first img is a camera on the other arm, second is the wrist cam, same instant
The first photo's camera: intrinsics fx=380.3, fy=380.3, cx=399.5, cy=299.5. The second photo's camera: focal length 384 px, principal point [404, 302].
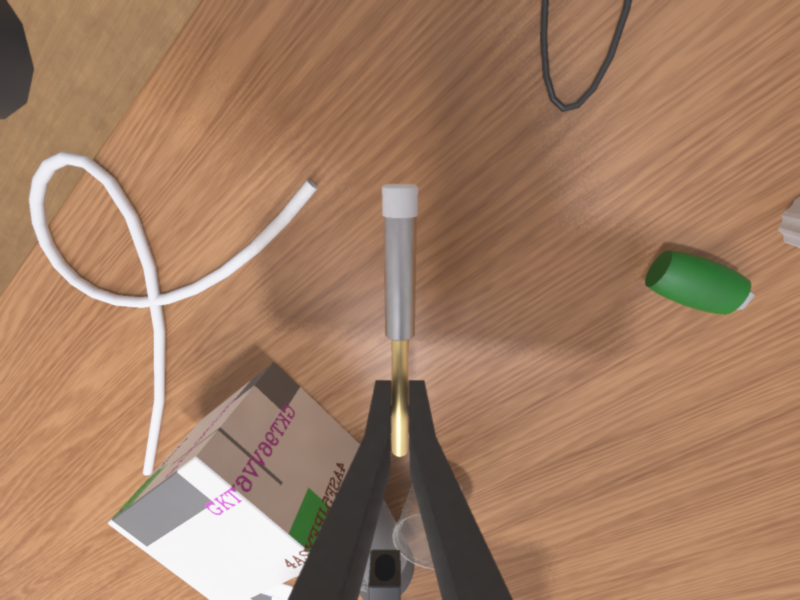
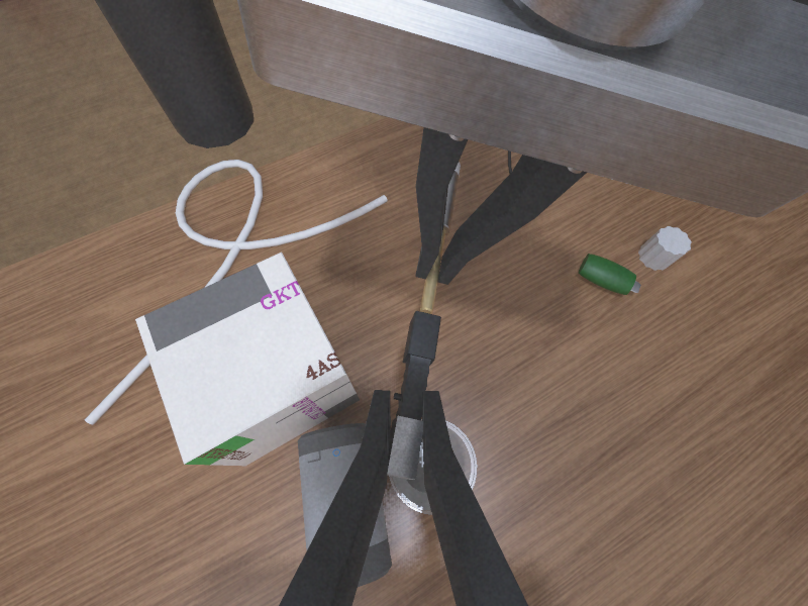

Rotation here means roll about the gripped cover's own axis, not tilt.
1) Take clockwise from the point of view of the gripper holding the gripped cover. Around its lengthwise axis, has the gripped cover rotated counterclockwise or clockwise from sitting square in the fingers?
Clockwise

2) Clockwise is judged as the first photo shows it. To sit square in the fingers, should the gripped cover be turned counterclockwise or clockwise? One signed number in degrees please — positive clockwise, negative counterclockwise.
10

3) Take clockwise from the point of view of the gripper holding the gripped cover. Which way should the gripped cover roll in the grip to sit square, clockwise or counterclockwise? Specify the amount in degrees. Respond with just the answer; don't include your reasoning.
10 degrees counterclockwise
